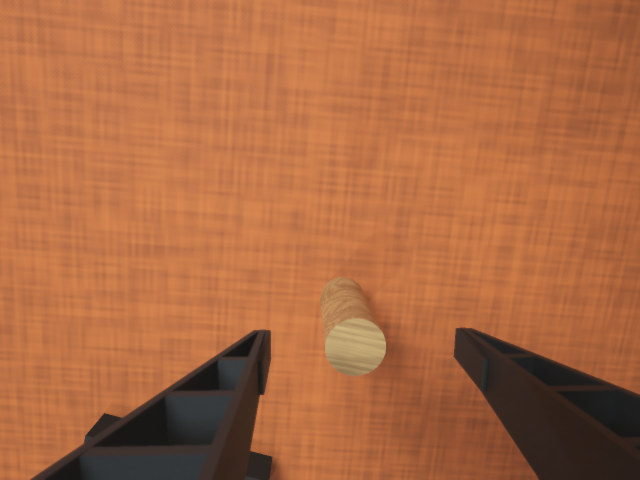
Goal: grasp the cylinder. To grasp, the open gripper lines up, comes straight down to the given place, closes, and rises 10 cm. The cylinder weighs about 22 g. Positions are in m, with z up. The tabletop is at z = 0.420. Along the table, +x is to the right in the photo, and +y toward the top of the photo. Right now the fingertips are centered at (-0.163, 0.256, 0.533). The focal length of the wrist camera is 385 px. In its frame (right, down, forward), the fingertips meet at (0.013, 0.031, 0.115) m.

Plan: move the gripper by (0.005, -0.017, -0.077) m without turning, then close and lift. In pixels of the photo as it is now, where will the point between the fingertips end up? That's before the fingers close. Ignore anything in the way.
(350, 308)

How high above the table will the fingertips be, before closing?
0.035 m

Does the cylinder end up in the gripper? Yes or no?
Yes
